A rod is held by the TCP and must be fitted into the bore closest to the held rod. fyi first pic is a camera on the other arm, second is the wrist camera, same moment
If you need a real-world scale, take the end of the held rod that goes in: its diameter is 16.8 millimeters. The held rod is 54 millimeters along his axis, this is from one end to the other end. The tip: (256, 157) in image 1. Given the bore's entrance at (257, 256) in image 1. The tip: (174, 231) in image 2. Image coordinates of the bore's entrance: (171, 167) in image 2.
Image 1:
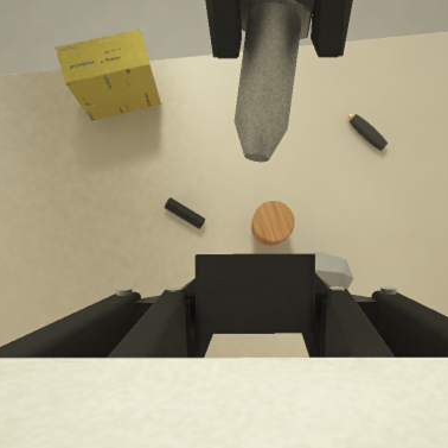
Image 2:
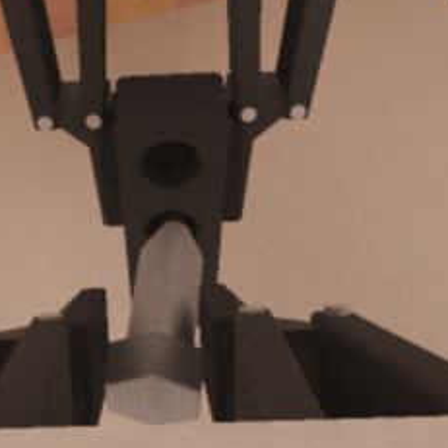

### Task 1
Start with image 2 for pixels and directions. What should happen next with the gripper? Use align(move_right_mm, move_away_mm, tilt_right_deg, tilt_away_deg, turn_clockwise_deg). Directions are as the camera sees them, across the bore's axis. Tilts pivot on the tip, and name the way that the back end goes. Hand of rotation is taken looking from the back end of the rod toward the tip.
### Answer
align(0.0, 3.4, 8, 0, 0)
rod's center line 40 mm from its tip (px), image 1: (273, 28)
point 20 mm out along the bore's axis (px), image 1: (256, 194)
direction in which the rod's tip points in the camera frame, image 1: [-0.13, 0.99, 0.02]
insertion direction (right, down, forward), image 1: [0.01, 1.00, 0.03]
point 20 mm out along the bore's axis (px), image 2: (173, 213)
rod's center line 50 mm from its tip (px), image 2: (154, 387)
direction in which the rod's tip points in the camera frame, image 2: [0.13, -0.80, 0.59]
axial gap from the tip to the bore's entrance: 30.5 mm
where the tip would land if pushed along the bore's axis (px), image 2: (170, 159)
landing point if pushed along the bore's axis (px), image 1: (257, 256)
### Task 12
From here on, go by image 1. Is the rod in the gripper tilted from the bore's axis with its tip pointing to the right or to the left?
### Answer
left
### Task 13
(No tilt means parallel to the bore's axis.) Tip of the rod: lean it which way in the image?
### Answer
Right
